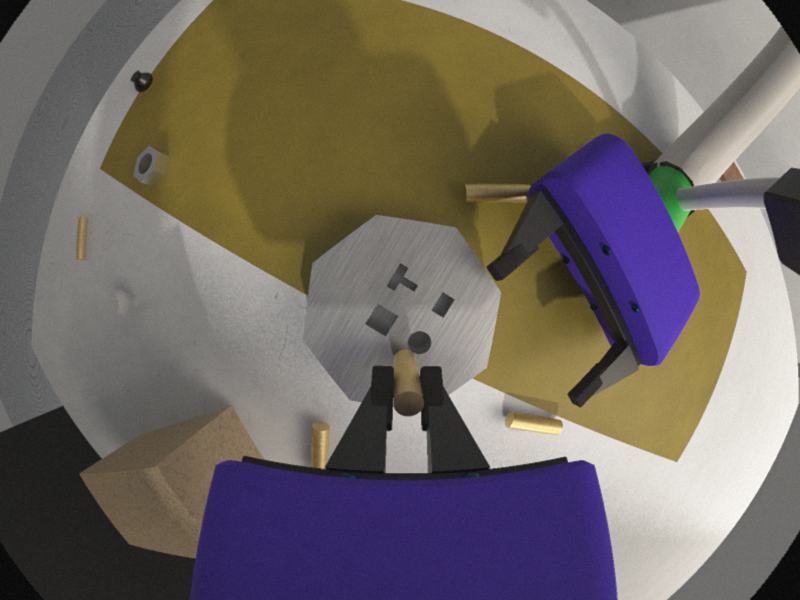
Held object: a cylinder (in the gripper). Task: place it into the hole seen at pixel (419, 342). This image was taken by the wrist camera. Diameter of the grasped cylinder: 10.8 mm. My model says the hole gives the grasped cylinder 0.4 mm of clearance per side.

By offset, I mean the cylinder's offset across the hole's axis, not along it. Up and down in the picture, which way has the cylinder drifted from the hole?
Down
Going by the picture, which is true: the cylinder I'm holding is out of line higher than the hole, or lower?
lower
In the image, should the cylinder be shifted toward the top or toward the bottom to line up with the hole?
Toward the top
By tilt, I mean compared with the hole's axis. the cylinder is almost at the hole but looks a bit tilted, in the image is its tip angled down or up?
its tip is angled up.
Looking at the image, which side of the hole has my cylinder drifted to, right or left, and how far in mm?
Left, 7 mm
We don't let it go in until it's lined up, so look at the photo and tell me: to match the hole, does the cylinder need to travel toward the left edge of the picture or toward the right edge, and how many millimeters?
Toward the right edge, 7 mm
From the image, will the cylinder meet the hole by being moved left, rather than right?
No
